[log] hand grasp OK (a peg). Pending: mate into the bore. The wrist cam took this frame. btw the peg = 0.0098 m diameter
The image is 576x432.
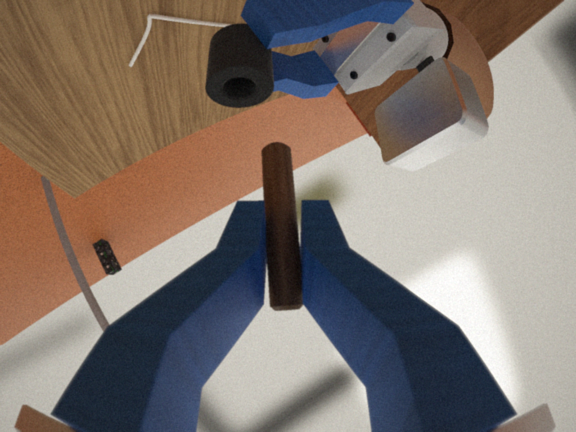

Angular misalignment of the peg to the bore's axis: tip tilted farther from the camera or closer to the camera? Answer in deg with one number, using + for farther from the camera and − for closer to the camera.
5
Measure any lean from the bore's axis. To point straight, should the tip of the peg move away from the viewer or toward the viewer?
toward
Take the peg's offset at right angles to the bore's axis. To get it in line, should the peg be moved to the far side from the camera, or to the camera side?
To the camera side, 4 mm.
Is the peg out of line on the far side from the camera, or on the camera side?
On the far side from the camera, 4 mm.
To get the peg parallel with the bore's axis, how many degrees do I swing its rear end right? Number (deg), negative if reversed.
0
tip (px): (276, 147)
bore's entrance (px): (239, 89)
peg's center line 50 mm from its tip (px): (287, 305)
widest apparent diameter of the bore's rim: 34 px
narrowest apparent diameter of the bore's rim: 21 px
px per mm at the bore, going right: 2.9
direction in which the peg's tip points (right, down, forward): [-0.07, -0.96, 0.29]
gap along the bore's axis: 22 mm
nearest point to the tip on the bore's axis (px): (239, 143)
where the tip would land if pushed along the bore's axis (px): (272, 95)
